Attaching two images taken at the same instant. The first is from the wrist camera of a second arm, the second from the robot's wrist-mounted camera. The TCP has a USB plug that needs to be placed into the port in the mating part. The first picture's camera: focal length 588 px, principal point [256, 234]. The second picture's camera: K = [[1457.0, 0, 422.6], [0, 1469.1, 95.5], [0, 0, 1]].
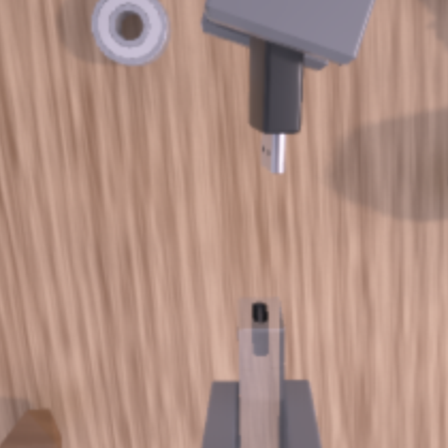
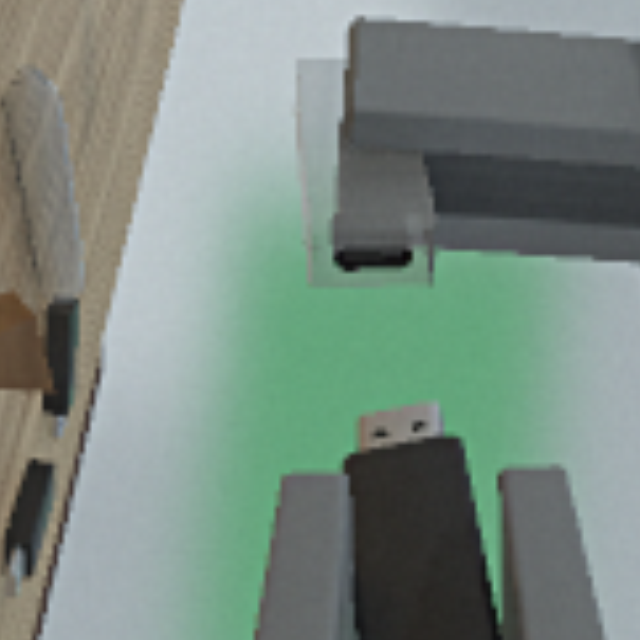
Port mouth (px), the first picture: [260, 312]
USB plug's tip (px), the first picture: [272, 169]
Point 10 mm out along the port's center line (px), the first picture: [259, 263]
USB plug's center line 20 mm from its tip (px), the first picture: [276, 50]
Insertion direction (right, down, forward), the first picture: [0.01, 0.95, 0.32]
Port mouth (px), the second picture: [373, 259]
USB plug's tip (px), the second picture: [398, 415]
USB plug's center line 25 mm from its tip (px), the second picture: [428, 626]
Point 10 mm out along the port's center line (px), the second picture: [381, 316]
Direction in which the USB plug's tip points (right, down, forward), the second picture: [-0.11, -0.49, 0.87]
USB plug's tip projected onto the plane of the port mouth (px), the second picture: [372, 242]
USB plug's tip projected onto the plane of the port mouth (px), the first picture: [272, 311]
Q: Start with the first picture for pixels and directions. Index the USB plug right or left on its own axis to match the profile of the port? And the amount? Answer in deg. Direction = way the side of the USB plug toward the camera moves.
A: Left, 12°
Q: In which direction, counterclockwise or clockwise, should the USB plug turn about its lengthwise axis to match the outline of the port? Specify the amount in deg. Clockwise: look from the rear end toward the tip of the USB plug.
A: Clockwise, 12°
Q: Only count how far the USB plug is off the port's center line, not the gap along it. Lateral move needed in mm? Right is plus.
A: -2.3 mm
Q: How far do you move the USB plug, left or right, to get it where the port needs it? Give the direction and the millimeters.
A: 2.3 mm left
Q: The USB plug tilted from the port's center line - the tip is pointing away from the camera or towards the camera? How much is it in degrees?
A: Towards, 1°
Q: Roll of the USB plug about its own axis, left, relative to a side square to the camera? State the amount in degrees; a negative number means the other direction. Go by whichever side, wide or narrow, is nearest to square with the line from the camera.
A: -16
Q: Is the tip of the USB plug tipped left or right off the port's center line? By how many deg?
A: Left, 2°
